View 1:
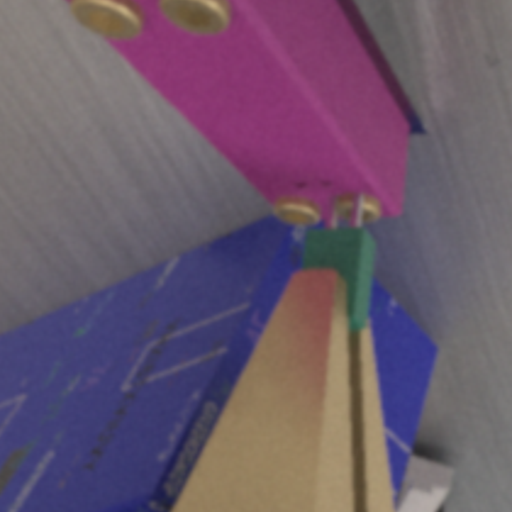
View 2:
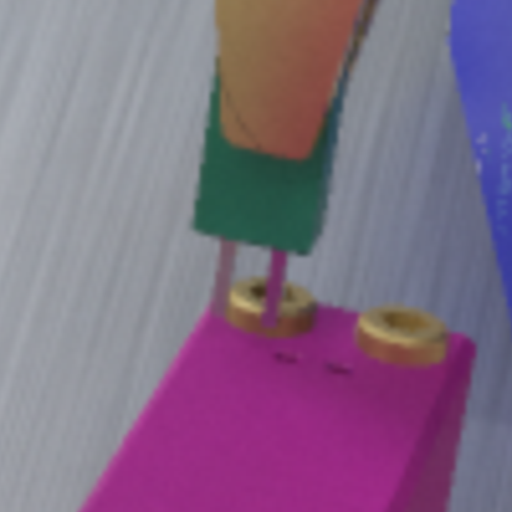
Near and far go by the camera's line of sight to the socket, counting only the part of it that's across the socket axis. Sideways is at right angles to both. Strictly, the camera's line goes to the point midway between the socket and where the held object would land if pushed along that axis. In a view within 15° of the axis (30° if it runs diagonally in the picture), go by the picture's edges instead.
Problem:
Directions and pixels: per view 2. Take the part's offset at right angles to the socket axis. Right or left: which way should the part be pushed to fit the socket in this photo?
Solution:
It should be pushed to the right.
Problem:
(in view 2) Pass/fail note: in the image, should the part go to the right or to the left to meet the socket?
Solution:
To the right
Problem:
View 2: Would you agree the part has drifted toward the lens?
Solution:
No
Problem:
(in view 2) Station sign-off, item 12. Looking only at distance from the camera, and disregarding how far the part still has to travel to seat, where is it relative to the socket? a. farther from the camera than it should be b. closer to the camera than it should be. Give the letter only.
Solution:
a
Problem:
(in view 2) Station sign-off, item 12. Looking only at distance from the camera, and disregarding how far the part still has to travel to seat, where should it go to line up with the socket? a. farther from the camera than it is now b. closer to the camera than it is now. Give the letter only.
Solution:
b
